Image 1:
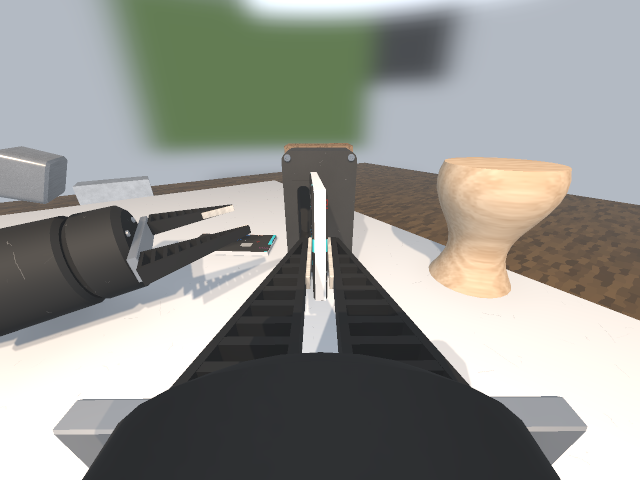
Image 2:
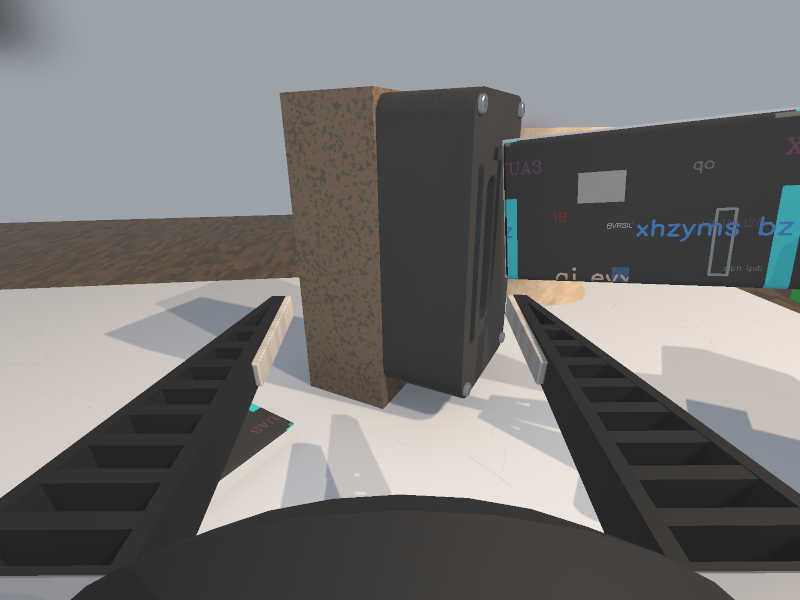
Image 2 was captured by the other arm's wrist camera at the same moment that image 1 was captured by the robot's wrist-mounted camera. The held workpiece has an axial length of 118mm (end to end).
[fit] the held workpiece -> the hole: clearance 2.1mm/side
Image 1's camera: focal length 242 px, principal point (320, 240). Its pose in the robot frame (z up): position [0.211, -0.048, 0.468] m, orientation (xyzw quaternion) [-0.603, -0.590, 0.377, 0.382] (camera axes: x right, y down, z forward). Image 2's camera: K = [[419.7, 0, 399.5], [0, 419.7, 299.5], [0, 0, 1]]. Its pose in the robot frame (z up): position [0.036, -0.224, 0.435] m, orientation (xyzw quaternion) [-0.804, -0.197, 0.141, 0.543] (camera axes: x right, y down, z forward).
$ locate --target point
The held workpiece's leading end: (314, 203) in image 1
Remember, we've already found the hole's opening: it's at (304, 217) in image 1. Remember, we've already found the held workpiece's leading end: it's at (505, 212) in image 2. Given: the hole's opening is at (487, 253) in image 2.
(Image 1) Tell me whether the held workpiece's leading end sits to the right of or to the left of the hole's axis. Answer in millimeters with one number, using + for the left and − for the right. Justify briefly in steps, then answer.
Tip at (314, 203), hole at (304, 217)
Gap along the axis ≈ 3.7 mm
Pushed straight in, it lands at (314, 202)
Its miss has a component of 8.6 px to the right
Scale that way ≈ 1.05 px/mm
Offset = 8.6 / 1.05 = 8.2 mm
Final answer: -8.2

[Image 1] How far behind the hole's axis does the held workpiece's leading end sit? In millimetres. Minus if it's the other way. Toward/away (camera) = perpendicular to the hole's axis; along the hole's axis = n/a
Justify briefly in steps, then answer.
Image 1: tip at (314, 203), hole at (304, 217)
Image 2: tip at (505, 212), hole at (487, 253)
Let g be the gap along the axis, d the offset away from image 1's camera, and s the offset to the right in image 1
s ≈ 8.2 mm
In image 1 it looks -14.1 mm out along the axis: 0.34 g + 0.94 d - 0.05 s = -14.1
In image 2 it looks 4.9 mm out along the axis: 0.96 g + 0.05 d + 0.26 s = 4.9
Solving: g = 3.7 mm, d = -15.9 mm
Final answer: -15.9

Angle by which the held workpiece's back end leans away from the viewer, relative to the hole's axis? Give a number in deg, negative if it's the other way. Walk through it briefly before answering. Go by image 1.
If it were straight, the held workpiece would be seen about 17° from end-on
It's seen about 11° from end-on
Its back end leans 17 - 11 = 6° toward the viewer, so its tip points away from the viewer
Final answer: -6

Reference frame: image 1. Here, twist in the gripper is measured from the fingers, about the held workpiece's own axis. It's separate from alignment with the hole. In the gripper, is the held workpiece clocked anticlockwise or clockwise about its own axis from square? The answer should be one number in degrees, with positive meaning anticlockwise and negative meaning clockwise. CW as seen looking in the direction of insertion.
0

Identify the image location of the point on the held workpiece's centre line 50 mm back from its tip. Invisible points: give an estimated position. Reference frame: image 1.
(315, 216)

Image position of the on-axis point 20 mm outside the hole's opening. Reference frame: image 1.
(303, 225)

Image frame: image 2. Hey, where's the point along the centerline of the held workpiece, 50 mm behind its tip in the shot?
(645, 207)

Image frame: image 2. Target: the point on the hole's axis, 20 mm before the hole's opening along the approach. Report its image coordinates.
(537, 258)

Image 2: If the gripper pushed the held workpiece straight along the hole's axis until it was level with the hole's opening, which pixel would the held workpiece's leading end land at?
(496, 212)
